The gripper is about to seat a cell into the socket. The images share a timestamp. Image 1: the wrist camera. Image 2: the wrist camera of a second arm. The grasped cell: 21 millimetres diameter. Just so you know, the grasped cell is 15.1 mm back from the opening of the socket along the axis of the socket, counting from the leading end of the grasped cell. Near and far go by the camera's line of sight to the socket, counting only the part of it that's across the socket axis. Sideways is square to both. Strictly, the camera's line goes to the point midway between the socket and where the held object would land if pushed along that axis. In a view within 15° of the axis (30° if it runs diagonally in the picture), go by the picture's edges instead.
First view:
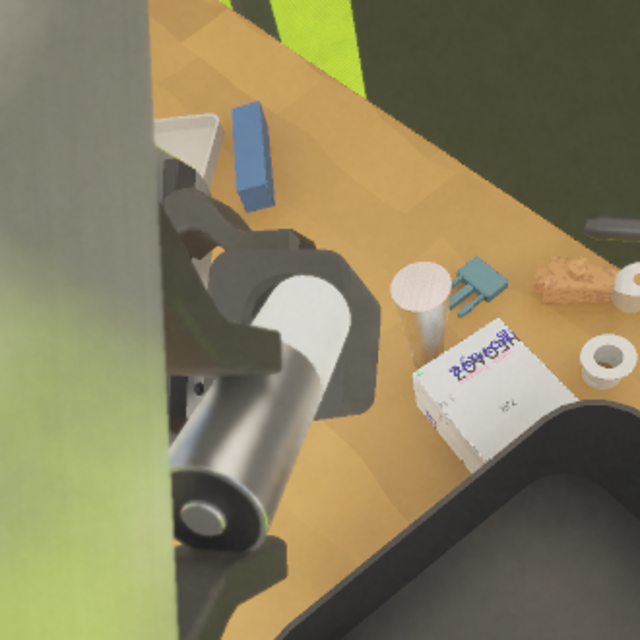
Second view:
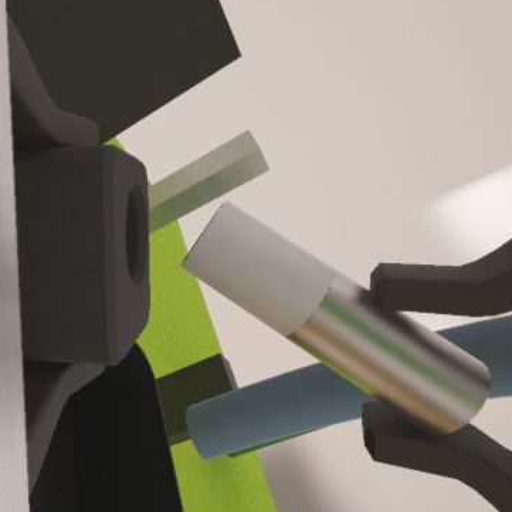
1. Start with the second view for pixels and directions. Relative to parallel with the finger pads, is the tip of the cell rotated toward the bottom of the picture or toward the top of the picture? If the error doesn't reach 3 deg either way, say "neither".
up
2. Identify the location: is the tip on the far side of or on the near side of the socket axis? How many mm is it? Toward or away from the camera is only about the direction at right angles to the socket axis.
far side, 10.6 mm
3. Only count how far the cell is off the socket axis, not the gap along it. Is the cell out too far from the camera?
Yes
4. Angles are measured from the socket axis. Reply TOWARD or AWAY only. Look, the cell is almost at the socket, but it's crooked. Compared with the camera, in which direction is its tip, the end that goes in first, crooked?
TOWARD
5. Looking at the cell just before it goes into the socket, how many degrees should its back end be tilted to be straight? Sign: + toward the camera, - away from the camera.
+2.0°
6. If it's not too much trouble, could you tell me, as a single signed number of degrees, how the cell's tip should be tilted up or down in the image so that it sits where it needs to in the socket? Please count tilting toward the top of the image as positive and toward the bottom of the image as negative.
-34.2°
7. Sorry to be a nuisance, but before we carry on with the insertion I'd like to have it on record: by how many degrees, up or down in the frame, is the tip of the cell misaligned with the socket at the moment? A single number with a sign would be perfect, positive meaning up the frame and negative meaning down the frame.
+34.2°
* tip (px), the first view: [308, 316]
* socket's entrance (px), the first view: [285, 321]
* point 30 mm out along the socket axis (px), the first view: [247, 304]
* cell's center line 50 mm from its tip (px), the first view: [244, 439]
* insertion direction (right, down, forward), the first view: [0.24, -0.11, 0.96]
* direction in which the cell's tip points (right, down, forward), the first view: [0.24, -0.64, 0.73]
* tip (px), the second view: [202, 233]
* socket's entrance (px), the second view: [137, 235]
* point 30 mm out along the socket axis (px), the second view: [265, 233]
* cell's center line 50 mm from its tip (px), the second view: [375, 346]
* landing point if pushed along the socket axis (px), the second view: [145, 233]
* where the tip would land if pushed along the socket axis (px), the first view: [322, 323]
